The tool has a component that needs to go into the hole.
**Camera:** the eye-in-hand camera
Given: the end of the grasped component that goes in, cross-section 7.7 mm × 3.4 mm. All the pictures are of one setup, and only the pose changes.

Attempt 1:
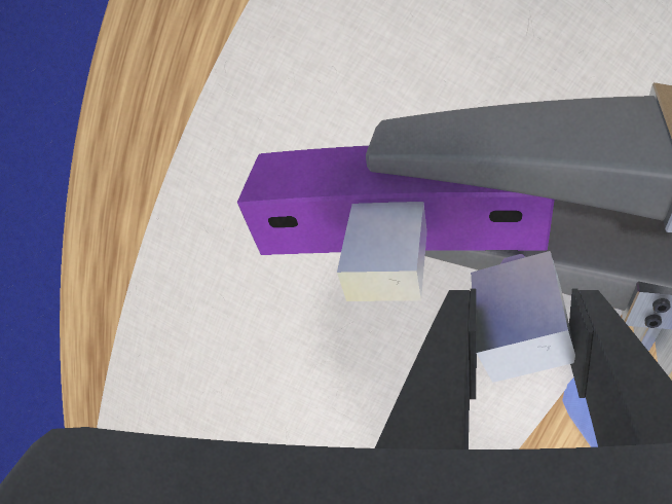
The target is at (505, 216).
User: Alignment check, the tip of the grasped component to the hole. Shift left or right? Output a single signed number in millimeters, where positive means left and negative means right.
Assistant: 1.4

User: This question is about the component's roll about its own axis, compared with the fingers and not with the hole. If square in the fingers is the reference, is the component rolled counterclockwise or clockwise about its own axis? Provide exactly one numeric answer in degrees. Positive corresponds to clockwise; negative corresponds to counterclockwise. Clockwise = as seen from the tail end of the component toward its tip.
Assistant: -18

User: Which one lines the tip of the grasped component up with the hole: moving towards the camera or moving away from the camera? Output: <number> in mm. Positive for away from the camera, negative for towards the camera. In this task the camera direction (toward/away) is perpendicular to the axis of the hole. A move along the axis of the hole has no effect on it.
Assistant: 0.6

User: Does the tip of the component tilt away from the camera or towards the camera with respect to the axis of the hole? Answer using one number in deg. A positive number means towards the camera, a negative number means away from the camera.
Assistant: -6

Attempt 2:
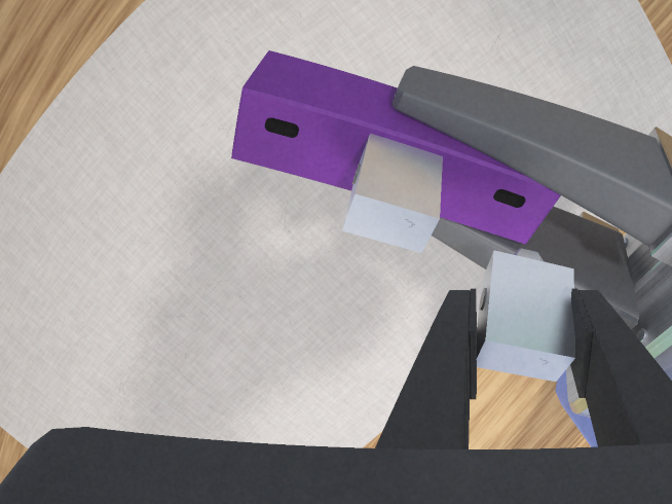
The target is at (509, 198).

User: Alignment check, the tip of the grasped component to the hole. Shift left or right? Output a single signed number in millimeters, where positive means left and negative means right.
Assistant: 3.0

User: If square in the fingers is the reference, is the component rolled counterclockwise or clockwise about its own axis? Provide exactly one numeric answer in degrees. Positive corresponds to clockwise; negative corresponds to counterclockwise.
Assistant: 14

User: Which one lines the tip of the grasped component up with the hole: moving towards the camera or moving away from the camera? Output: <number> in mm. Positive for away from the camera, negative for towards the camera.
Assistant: -1.3

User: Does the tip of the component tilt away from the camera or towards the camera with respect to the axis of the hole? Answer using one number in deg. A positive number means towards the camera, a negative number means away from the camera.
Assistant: 3

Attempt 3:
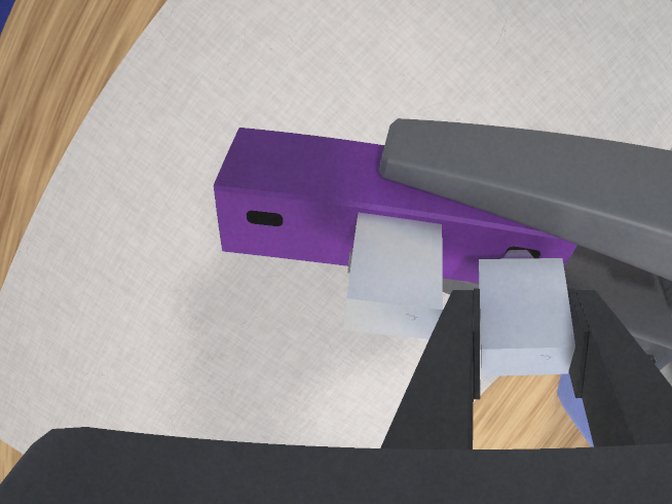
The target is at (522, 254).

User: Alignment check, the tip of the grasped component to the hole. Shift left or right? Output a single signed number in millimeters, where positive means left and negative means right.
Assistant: -1.2

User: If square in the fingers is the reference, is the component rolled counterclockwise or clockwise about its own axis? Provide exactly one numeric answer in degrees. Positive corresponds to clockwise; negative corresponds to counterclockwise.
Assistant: 0

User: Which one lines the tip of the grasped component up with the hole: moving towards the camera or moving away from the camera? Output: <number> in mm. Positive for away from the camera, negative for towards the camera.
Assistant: 0.8

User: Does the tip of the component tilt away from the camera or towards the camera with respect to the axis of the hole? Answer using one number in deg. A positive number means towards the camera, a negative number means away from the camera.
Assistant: -1

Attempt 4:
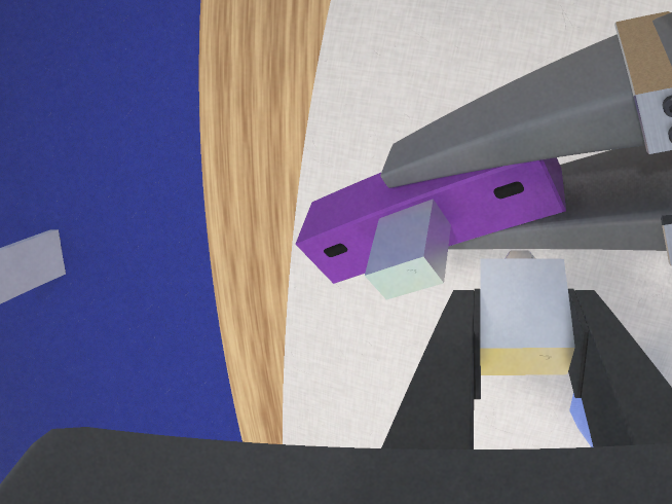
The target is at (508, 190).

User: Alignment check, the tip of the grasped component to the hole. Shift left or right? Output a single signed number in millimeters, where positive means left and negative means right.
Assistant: 2.7

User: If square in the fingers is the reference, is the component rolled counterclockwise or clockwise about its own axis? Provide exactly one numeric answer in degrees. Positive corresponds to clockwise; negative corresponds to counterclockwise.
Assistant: 0

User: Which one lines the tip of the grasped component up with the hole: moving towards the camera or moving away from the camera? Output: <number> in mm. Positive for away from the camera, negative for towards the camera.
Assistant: 2.9

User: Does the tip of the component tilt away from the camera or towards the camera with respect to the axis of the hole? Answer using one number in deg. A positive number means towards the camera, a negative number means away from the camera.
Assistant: 3

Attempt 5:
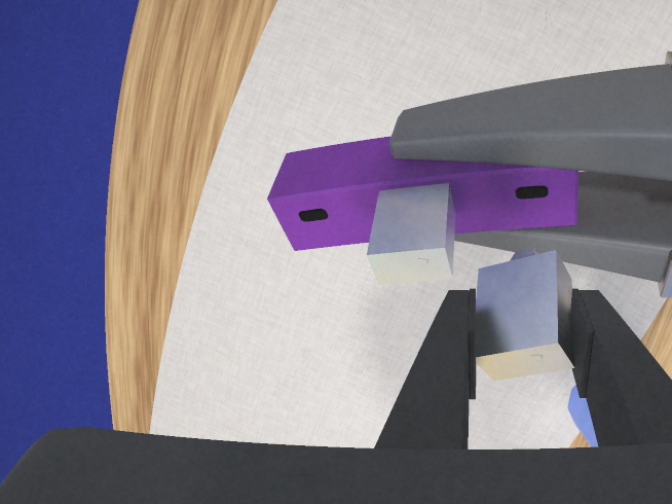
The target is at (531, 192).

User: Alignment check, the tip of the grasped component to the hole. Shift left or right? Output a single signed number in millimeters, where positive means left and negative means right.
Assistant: -2.8

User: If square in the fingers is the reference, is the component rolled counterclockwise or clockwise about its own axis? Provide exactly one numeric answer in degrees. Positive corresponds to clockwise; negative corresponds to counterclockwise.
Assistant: -26

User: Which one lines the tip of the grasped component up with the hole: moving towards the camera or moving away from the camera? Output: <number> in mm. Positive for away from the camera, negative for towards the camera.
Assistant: -0.7

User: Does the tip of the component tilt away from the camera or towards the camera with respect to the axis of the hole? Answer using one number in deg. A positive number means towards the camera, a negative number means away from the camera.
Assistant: 3

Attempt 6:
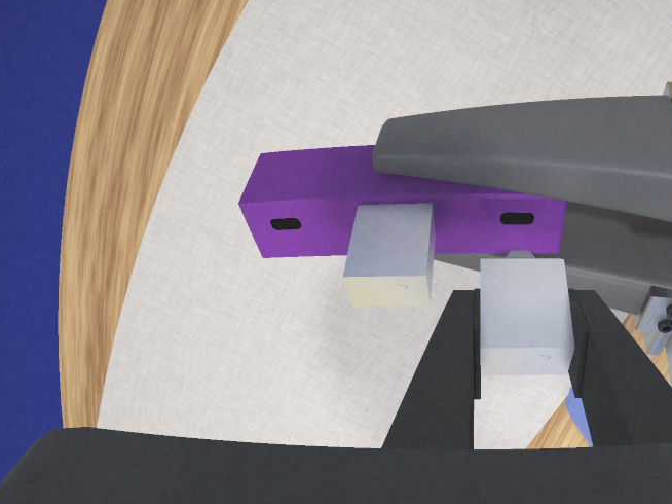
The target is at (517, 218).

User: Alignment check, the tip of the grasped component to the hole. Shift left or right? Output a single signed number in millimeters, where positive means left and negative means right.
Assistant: 0.0

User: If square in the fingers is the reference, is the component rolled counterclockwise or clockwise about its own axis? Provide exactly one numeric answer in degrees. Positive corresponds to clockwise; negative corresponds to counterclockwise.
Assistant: 0

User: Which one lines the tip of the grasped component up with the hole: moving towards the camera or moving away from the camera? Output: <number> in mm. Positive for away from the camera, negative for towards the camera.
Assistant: 0.0

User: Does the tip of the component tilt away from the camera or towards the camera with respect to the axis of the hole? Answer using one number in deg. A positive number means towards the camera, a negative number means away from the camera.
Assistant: 0

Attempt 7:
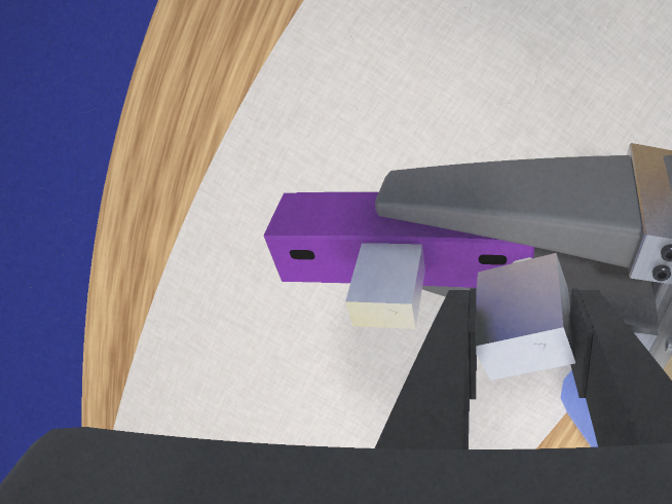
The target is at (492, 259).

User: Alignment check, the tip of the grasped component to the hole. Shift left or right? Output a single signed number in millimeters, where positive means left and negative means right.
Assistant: 8.2

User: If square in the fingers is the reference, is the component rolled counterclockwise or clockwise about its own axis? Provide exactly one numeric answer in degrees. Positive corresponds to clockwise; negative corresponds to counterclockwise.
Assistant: -20

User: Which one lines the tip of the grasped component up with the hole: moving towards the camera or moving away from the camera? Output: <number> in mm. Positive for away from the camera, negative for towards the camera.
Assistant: 22.0

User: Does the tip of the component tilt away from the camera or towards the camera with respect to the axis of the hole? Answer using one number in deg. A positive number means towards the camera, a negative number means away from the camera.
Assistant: -7

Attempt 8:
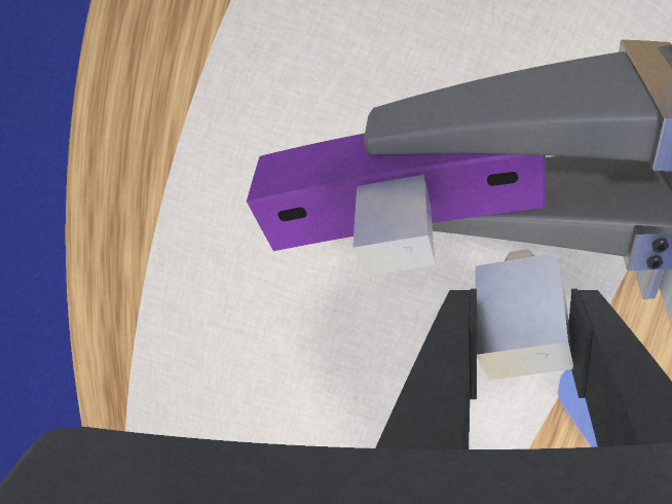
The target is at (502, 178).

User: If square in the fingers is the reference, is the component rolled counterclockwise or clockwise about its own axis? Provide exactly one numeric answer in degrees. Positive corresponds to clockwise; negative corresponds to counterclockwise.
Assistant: -14

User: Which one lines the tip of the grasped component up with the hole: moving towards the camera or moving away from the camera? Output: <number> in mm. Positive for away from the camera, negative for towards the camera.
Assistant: 1.3
